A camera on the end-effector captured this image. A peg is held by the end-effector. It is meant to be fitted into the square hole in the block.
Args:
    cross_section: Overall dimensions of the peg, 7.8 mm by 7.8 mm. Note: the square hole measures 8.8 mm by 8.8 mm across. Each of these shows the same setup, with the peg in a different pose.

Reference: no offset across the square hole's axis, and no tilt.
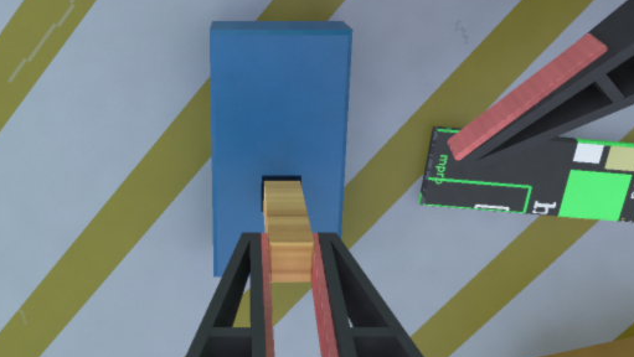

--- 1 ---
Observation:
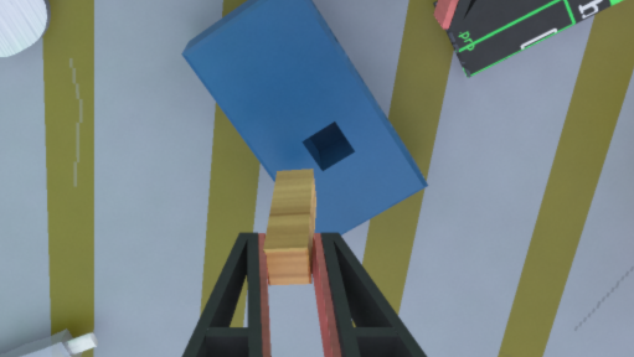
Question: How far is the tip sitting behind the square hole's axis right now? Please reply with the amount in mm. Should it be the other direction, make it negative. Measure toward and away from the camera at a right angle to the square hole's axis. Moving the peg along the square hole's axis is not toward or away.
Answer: 3.9
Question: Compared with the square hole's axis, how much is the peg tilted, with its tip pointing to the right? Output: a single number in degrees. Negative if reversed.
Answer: 6
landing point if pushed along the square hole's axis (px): (295, 167)

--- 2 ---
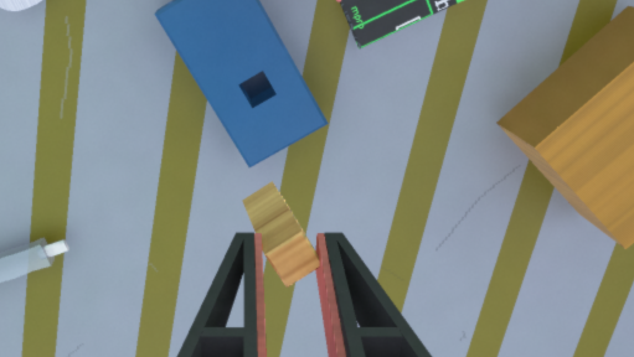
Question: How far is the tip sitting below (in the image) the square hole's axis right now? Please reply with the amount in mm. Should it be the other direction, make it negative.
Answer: 10.6
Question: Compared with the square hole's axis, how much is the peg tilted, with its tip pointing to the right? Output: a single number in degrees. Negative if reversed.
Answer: -5
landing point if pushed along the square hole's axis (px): (250, 122)

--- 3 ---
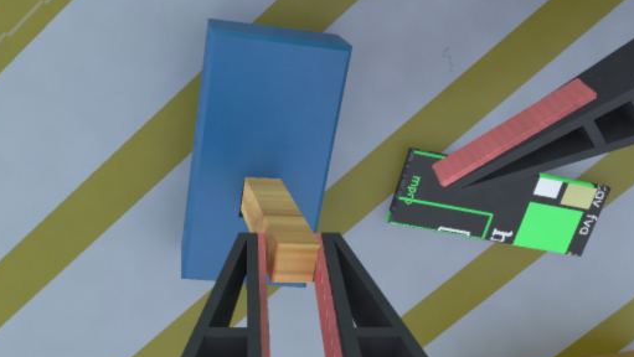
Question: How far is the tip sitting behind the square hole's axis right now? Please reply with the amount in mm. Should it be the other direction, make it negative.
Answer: -2.0
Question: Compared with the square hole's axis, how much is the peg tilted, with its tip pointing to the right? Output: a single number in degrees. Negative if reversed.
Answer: -5
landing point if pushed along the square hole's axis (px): (259, 192)

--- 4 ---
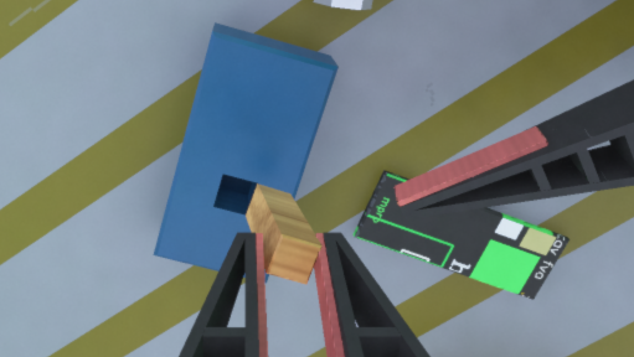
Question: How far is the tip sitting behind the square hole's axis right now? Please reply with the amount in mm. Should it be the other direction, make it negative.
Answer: -2.6
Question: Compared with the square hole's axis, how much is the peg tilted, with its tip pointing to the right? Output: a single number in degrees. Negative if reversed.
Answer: -7
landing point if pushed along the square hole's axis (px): (266, 184)

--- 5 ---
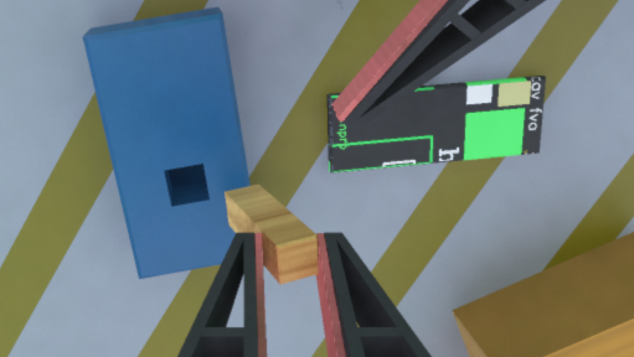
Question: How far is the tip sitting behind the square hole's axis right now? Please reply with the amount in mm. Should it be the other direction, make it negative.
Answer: 4.1
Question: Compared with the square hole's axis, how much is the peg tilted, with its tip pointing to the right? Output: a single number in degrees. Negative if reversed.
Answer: -13
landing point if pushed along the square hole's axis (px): (240, 193)

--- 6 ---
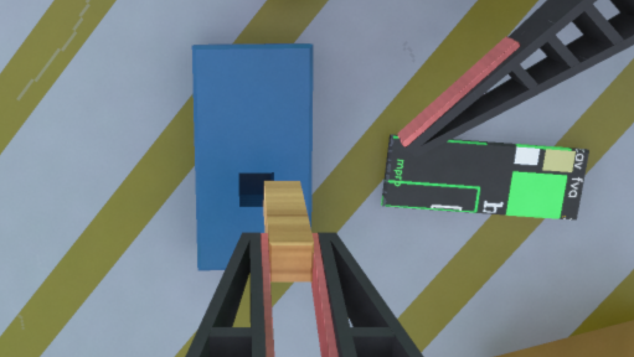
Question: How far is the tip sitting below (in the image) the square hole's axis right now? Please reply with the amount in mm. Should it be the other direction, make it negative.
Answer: -3.4
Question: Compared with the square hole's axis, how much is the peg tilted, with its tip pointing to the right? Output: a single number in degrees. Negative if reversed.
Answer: 1
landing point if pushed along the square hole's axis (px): (275, 176)

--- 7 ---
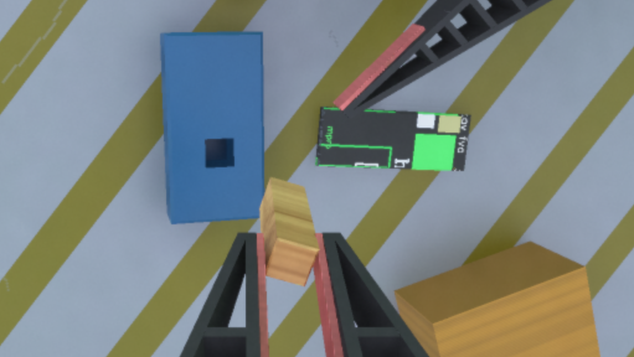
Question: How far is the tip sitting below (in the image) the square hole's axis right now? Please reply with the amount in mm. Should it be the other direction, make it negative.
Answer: 0.5
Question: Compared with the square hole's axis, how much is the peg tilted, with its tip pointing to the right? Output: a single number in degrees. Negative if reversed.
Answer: 11
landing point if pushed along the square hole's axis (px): (232, 154)
